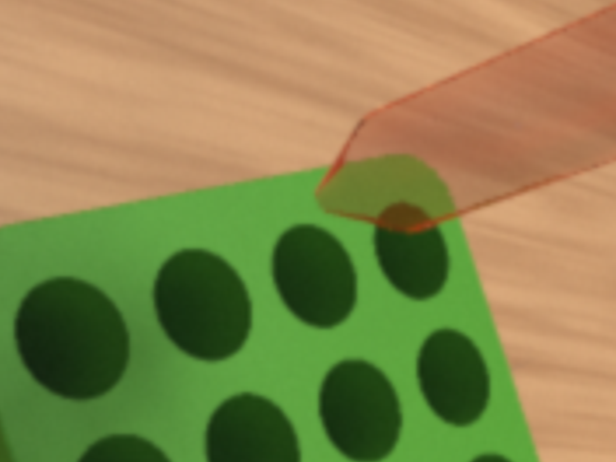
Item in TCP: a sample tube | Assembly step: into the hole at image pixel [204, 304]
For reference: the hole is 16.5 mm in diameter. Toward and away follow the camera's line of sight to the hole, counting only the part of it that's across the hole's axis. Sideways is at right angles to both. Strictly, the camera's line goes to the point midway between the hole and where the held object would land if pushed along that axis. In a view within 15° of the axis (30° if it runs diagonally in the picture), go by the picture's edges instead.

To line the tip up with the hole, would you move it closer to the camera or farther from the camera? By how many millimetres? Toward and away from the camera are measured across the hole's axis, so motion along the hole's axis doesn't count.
4.6 mm farther

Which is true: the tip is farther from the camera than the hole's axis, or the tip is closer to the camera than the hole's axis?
Closer

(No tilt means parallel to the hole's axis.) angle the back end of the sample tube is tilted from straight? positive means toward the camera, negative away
+2°

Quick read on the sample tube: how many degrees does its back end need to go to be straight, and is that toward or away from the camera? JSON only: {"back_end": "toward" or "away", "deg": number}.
{"back_end": "away", "deg": 2}

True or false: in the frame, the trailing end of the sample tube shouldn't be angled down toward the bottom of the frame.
True

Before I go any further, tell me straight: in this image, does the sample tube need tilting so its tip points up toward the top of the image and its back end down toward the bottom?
No

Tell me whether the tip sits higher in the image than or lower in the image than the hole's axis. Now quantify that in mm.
6.2 mm higher

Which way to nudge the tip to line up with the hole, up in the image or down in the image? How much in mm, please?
6.2 mm down

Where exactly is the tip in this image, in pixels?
(327, 198)

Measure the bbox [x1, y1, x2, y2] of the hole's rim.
[152, 247, 252, 361]

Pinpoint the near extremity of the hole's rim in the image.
(159, 324)

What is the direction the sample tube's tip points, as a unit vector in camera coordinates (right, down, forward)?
[-0.73, 0.17, 0.67]

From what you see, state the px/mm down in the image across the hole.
7.2

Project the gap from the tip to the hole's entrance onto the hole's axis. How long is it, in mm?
36.3 mm

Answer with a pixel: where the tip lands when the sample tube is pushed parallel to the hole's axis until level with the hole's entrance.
(160, 274)

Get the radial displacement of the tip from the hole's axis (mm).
7.7
